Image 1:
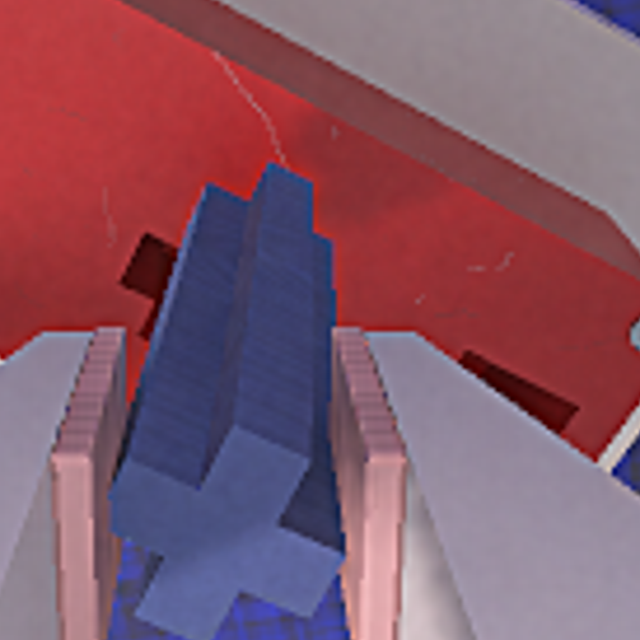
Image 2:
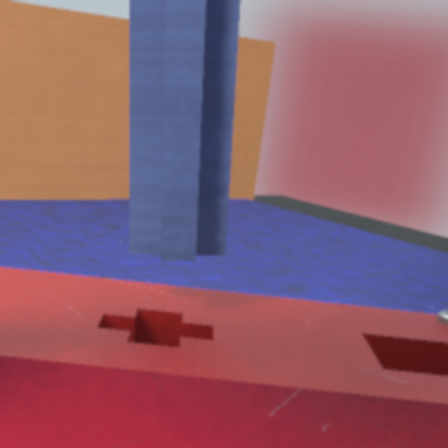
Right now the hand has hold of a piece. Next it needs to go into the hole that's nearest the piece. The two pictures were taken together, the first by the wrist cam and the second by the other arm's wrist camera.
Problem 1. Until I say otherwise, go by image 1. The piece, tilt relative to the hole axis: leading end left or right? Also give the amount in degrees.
right, 3°
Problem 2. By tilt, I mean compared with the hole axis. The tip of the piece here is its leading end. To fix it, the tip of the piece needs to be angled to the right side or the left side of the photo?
It needs to be angled to the left side.
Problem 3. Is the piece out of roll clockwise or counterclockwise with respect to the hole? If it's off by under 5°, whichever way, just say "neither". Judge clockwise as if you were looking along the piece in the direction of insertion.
neither
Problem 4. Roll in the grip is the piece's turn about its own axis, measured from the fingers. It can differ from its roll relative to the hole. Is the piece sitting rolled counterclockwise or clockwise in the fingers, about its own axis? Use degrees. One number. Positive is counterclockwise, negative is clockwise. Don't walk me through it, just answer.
-25
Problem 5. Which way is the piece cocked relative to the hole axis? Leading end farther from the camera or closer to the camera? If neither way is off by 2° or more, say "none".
farther
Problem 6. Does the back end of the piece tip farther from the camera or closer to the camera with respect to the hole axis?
closer
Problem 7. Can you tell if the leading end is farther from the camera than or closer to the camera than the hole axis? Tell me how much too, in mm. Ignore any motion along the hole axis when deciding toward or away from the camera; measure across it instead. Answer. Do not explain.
closer, 11.5 mm
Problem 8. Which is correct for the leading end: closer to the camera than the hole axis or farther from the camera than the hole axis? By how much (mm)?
closer, 11.5 mm
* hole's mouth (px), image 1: (196, 289)
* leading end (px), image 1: (260, 232)
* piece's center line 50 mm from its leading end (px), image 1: (240, 383)
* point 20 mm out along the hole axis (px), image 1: (193, 347)
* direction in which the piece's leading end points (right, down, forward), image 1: [0.06, -0.42, 0.90]
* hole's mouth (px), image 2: (157, 326)
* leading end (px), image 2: (177, 251)
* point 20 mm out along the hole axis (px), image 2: (168, 207)
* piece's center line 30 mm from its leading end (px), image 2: (182, 69)
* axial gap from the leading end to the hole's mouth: 10.3 mm
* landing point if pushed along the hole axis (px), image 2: (172, 305)
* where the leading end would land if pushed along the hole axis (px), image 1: (258, 208)
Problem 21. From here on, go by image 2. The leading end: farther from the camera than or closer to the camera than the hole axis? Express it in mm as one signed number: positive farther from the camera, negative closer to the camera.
14.0
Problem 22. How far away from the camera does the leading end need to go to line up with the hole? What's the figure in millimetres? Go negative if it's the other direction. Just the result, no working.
-14.0
